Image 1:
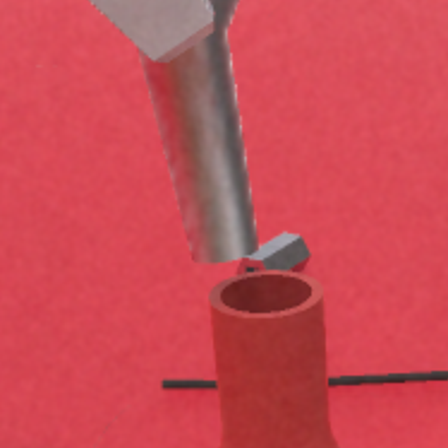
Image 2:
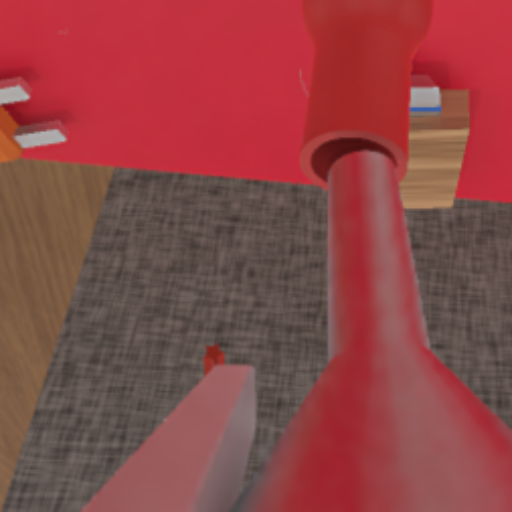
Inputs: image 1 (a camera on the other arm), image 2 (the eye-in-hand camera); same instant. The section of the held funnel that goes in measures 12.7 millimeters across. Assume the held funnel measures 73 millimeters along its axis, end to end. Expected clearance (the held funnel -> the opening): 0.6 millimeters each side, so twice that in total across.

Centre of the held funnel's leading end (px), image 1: [226, 253]
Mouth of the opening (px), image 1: [266, 293]
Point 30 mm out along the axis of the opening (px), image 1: [251, 93]
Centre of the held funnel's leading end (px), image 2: [362, 175]
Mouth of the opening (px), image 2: [353, 164]
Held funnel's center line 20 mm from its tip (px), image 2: [373, 289]
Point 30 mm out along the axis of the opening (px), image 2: [337, 347]
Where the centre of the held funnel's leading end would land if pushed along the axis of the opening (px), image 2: [365, 143]
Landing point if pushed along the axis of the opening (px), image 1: [229, 290]

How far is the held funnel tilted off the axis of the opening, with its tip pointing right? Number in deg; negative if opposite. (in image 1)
+6.4

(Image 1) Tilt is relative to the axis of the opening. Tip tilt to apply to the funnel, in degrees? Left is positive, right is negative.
+6.4°

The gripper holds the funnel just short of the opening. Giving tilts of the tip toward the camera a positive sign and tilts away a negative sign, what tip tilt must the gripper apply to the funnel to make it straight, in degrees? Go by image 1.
-8.1°

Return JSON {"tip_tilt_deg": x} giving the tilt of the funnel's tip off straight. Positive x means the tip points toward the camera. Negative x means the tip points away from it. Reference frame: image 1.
{"tip_tilt_deg": 8.1}

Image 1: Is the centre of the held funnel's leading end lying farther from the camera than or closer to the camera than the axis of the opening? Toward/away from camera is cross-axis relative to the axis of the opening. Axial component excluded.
Farther

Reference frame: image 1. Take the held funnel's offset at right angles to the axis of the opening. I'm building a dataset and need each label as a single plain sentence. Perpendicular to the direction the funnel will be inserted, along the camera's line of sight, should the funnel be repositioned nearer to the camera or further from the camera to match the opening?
It should be repositioned nearer to the camera.

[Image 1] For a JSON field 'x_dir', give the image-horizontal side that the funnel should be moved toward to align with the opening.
right
